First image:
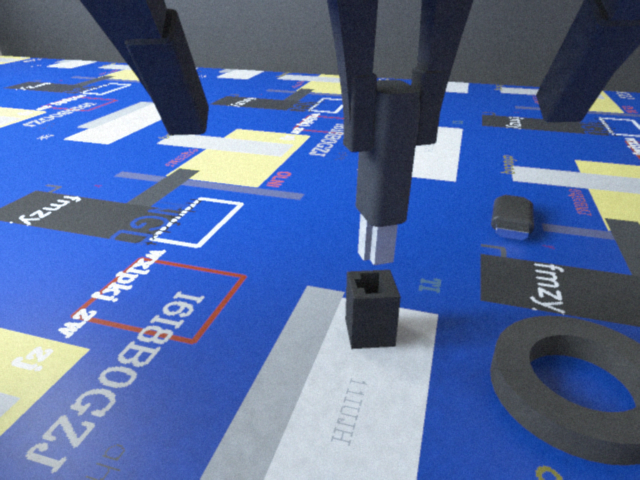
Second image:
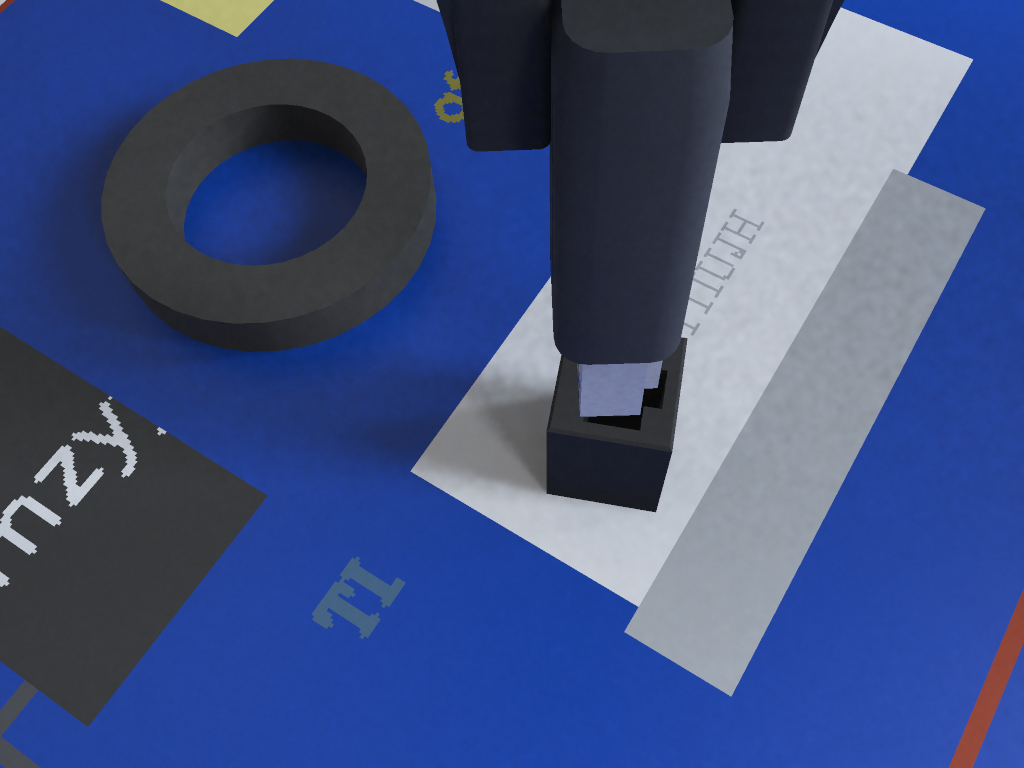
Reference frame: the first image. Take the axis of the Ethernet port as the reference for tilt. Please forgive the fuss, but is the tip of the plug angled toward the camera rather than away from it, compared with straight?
No
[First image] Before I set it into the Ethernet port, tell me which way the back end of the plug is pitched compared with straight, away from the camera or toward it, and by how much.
Toward the camera by 2°
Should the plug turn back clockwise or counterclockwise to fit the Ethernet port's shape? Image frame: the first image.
clockwise
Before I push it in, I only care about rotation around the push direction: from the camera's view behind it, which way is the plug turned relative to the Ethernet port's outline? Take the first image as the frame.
Counterclockwise
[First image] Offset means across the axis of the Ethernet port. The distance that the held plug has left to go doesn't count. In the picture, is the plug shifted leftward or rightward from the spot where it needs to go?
It's shifted rightward.
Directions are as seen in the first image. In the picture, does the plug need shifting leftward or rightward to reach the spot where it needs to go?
It needs shifting leftward.
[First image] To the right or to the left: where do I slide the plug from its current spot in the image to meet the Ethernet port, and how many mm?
To the left, 0.6 mm
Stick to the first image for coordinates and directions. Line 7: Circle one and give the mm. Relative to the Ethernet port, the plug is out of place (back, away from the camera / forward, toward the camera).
Back, away from the camera, 3.6 mm
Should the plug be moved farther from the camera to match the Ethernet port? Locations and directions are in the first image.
No
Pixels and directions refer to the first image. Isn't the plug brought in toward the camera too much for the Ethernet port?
No
